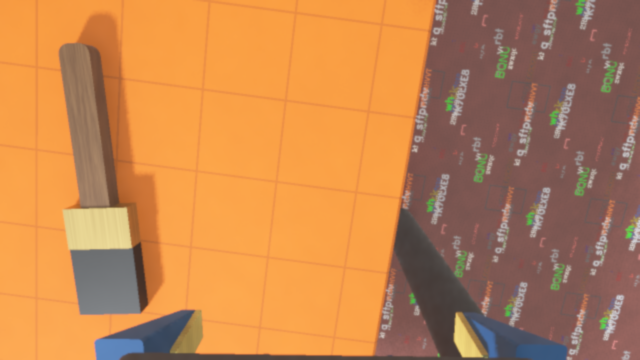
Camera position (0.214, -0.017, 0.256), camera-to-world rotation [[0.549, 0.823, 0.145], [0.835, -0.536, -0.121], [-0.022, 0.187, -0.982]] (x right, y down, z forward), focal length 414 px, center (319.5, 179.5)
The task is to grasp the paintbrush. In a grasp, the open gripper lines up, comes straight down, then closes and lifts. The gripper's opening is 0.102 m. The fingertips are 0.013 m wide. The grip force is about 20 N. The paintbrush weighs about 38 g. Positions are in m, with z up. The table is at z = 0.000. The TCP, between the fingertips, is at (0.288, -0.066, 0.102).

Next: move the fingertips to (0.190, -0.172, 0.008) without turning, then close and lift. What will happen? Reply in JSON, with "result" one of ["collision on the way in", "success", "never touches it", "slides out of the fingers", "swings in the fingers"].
{"result": "success"}
